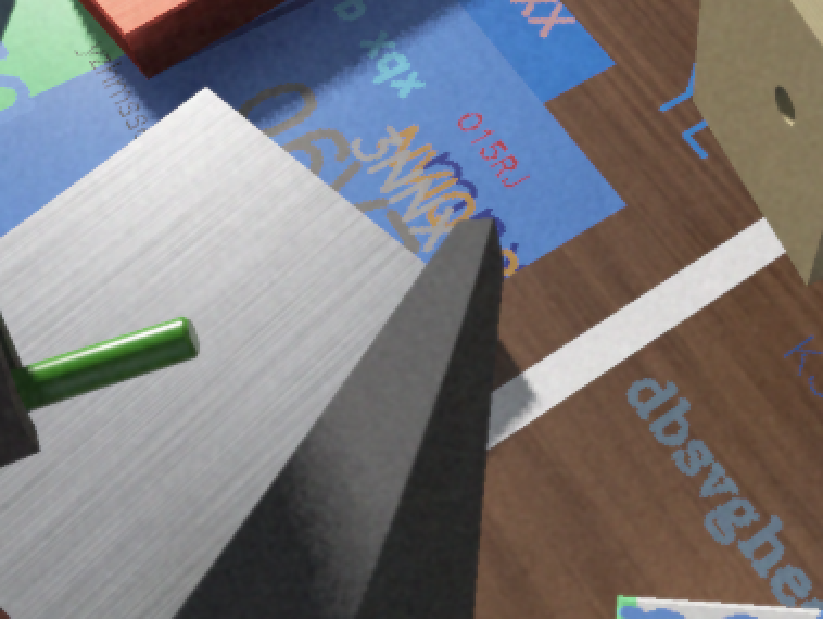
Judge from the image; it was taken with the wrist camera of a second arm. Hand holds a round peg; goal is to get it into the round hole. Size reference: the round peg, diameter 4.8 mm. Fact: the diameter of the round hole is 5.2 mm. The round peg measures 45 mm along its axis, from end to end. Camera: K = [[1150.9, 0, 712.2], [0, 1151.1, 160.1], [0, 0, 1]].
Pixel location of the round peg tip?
(193, 335)

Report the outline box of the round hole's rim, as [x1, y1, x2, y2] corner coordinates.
[774, 85, 795, 124]

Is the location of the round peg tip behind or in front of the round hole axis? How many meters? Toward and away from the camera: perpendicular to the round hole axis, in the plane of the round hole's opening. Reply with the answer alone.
In front, 0.0001 m

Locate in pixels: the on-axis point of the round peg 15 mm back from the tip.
(44, 383)

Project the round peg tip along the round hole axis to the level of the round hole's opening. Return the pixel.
(785, 105)

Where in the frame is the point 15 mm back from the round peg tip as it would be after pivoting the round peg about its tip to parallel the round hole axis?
(46, 393)

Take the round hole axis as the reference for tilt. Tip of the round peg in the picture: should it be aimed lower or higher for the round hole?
higher

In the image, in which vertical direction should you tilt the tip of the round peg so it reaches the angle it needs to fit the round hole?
Up

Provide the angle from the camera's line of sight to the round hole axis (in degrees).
68.2°

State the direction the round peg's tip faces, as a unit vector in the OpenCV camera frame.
[0.92, -0.29, 0.26]

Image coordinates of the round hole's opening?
(784, 105)

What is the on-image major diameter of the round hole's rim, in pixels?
41 px

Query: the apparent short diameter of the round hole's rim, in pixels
15 px

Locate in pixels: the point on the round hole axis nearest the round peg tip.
(193, 335)

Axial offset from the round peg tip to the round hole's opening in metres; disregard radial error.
0.0734 m
